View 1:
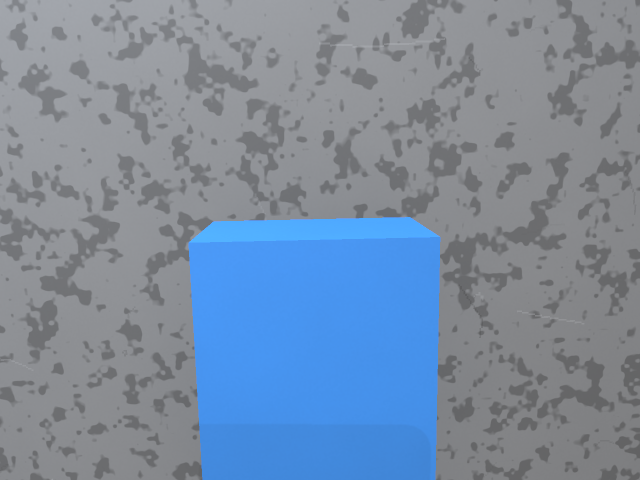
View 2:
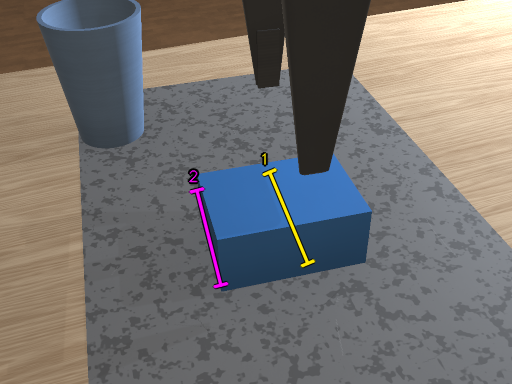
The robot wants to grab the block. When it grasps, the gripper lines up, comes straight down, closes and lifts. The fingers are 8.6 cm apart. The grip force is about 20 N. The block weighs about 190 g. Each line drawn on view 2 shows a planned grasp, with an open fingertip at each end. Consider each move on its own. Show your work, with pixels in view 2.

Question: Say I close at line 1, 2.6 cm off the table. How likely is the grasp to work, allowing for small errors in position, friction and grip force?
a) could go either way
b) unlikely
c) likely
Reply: Open fingertips: (269, 172) and (307, 263)
Way in: clear.
The fingers overlap it by 1.3 cm from their tips.
Width at the pads: 6.2 cm
Once gripped, the pads press on it head-on.
Weight: about 190 g
Center of mass: (280, 217), 0.3 cm horizontally from the middle of where it's gripped
The pads can hold that.
Answer: c

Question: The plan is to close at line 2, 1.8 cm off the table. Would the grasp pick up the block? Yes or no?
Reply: Open fingertips: (196, 190) and (220, 285)
Way in: clear.
The fingers overlap it by 2.1 cm from their tips.
Width at the pads: 6.1 cm
Once gripped, the pads press on it head-on.
Weight: about 190 g
Center of mass: (280, 217), 4.2 cm horizontally from the middle of where it's gripped
The pads can hold that.
Answer: Yes
